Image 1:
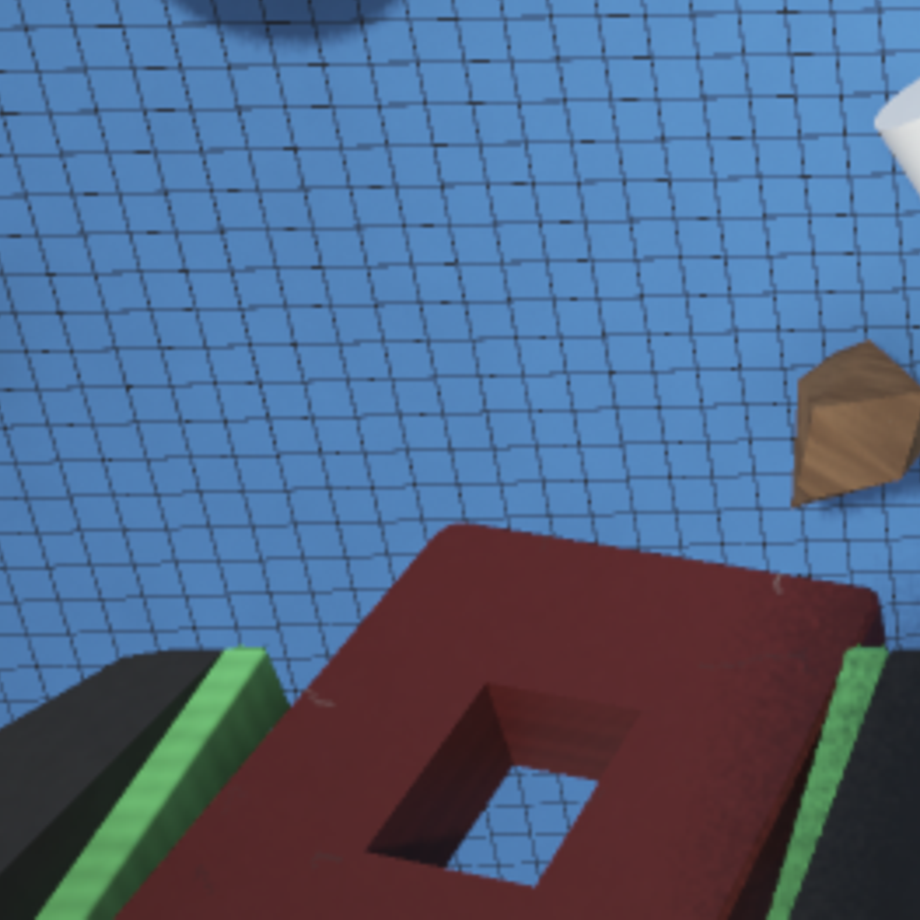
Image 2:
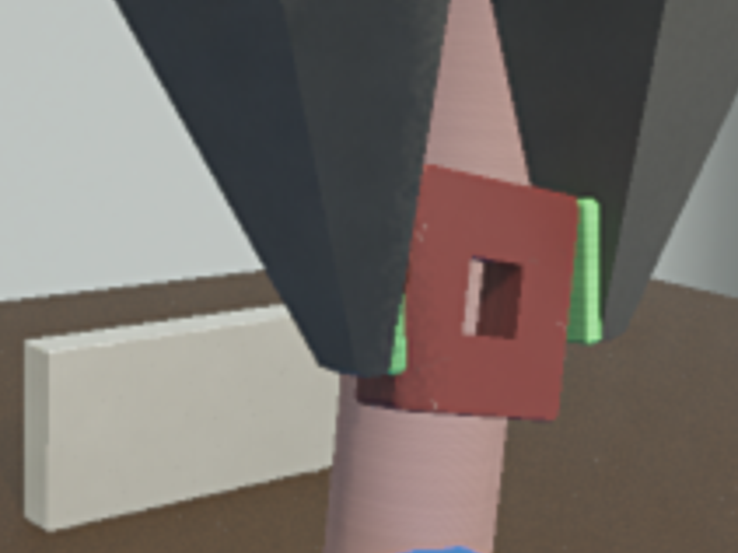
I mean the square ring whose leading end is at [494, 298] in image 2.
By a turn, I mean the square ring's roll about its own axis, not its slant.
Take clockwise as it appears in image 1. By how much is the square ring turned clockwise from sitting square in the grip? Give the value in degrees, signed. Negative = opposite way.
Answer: 10
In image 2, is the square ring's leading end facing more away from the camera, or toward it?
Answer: toward
